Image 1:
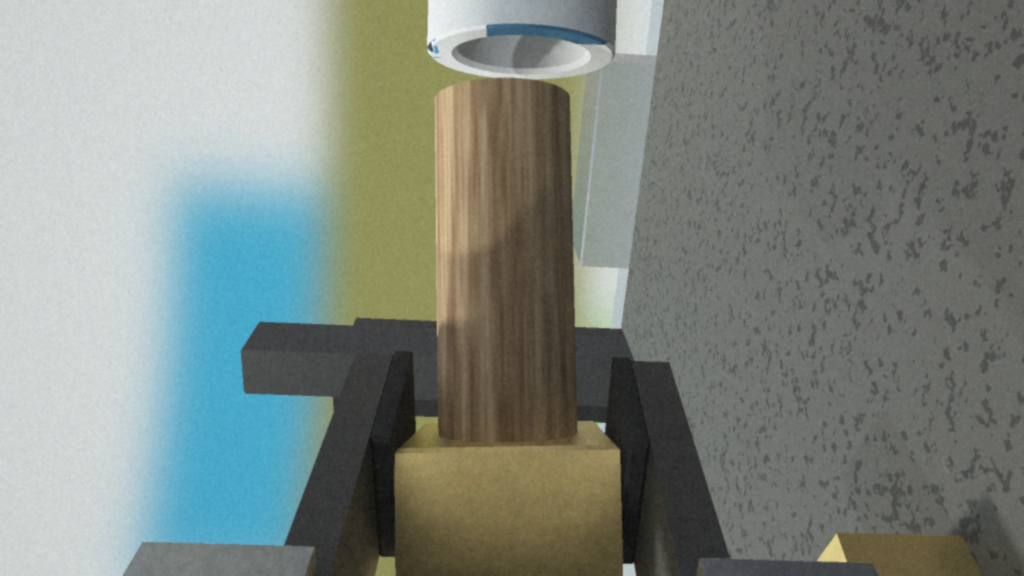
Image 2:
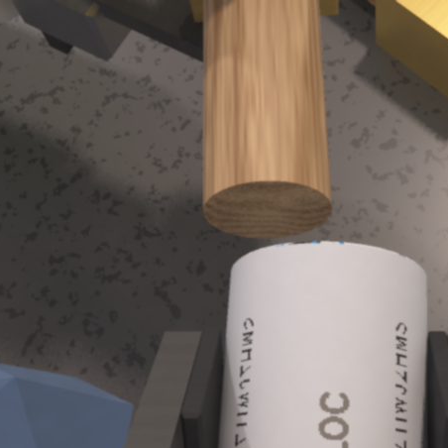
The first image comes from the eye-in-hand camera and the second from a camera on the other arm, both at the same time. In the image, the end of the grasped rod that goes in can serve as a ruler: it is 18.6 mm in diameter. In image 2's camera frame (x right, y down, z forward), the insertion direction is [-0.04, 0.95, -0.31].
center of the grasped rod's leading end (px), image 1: (502, 100)
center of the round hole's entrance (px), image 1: (521, 56)
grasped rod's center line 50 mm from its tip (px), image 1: (508, 468)
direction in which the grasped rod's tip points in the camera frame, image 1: [-0.02, -1.00, 0.06]
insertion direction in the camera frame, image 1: [0.03, -1.00, -0.03]
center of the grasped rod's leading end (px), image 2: (268, 211)
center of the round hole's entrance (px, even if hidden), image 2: (328, 275)
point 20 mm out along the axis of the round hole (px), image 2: (333, 151)
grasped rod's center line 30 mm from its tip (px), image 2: (262, 41)
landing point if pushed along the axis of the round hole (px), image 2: (264, 268)
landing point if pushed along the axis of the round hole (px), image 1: (504, 37)
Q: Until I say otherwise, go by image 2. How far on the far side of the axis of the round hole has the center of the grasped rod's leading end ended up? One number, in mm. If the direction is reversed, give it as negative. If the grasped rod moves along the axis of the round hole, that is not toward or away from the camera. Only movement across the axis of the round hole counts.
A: -1.9
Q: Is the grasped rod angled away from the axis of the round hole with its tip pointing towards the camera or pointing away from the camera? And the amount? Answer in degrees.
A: towards, 2.9°
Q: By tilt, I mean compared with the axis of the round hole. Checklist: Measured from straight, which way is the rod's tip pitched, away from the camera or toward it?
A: The tip is pitched 2.9° toward the camera.
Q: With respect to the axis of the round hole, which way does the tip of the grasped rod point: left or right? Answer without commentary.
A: right
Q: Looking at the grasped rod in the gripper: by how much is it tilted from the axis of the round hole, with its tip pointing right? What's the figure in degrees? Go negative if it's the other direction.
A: 5.1
